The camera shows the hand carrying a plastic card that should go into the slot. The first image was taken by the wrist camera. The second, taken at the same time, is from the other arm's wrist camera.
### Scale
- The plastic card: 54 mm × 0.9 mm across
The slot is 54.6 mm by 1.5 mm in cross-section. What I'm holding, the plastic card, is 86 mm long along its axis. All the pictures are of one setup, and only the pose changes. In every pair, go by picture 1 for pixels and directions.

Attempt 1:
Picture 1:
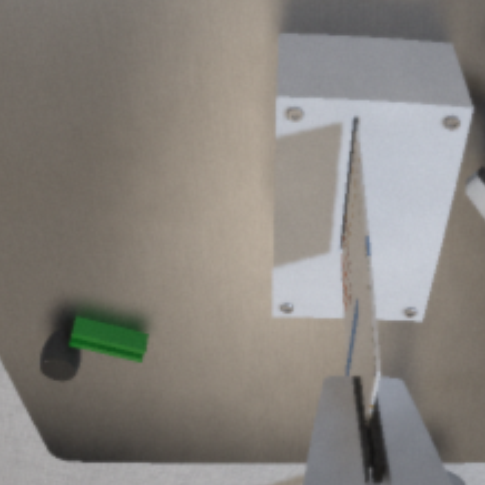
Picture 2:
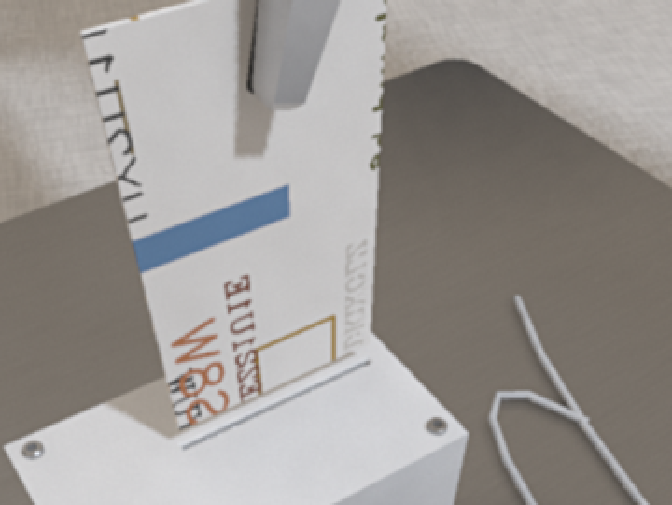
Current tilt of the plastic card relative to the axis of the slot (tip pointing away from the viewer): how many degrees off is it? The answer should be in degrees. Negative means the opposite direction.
0
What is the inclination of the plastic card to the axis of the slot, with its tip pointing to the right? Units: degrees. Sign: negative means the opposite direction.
0
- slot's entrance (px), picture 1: [348, 188]

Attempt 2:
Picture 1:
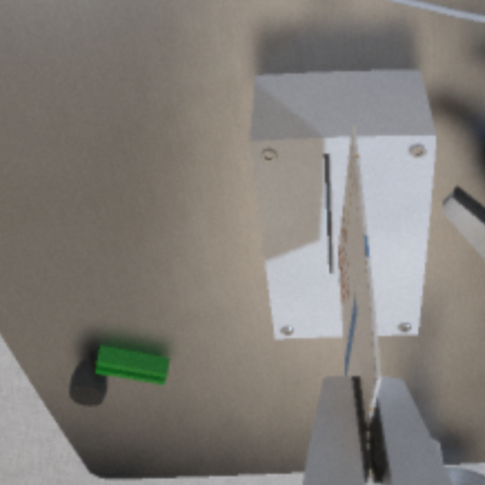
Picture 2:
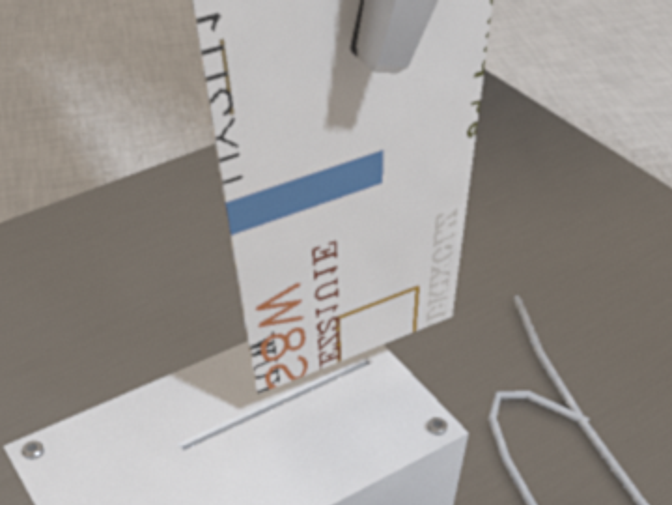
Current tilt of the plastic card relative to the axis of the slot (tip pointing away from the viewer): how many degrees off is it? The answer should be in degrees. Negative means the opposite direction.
-2
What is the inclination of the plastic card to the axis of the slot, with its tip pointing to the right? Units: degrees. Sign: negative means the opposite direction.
-1
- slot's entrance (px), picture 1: [329, 218]

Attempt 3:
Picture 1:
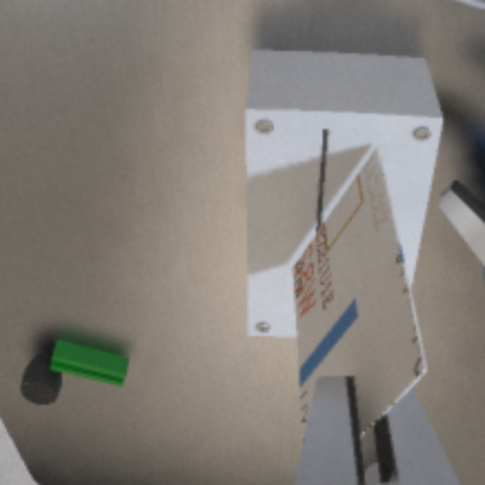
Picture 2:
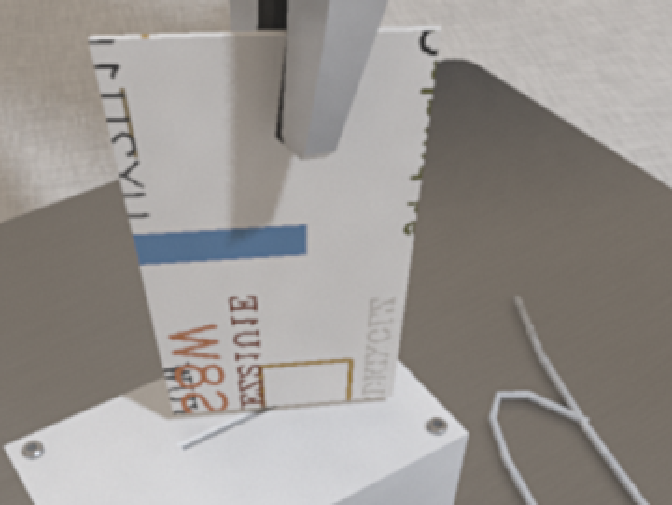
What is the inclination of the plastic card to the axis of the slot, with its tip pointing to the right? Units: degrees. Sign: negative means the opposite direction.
-3
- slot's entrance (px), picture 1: [320, 203]

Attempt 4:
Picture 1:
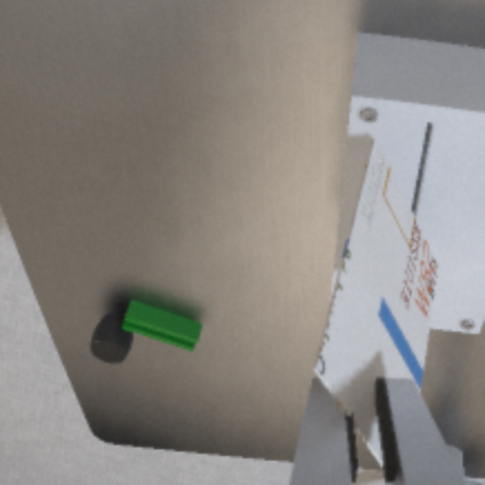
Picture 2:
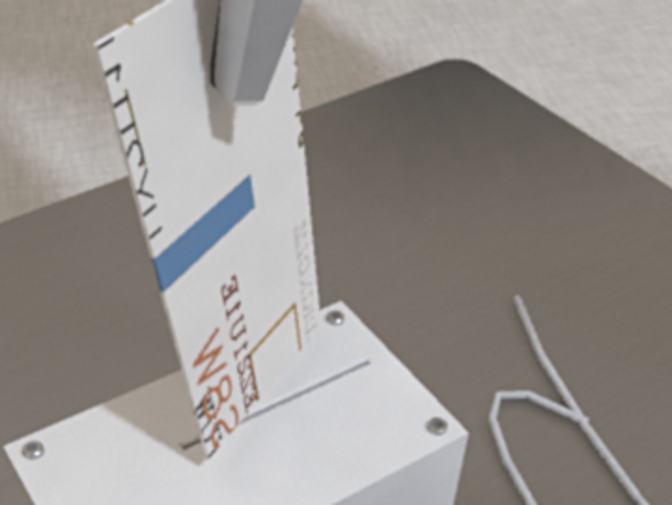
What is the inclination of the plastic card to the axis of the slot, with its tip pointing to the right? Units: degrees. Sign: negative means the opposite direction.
6
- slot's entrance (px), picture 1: [416, 194]
